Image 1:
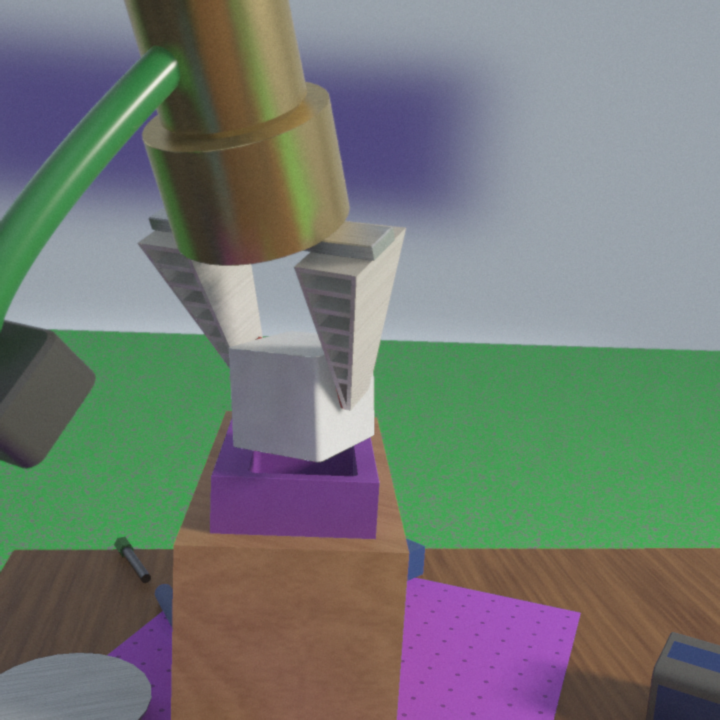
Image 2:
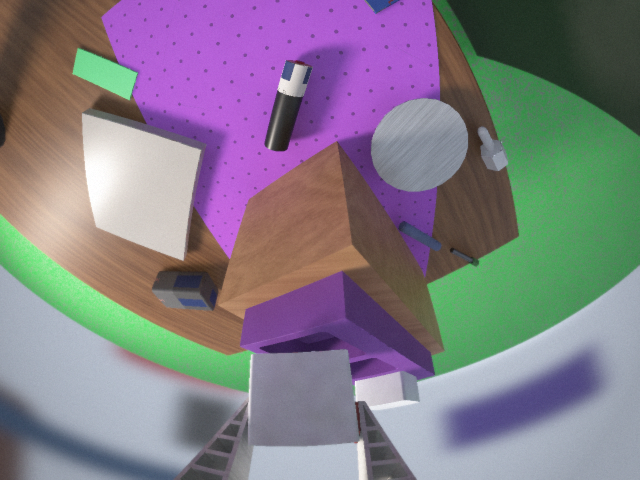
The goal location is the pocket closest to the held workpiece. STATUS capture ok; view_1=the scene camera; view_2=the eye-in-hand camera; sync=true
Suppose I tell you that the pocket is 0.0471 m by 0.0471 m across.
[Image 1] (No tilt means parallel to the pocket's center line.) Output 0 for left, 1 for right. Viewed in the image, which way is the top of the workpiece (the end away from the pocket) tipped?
0
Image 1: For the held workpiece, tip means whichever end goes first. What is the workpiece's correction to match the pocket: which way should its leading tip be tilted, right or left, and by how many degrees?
Left, 4 degrees
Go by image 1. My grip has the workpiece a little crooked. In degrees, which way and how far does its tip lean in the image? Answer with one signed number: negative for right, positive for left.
-4°
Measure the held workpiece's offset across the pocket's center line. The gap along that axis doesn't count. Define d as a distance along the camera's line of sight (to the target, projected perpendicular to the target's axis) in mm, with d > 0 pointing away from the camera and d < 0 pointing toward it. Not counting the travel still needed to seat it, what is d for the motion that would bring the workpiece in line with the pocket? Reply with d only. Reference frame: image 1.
10
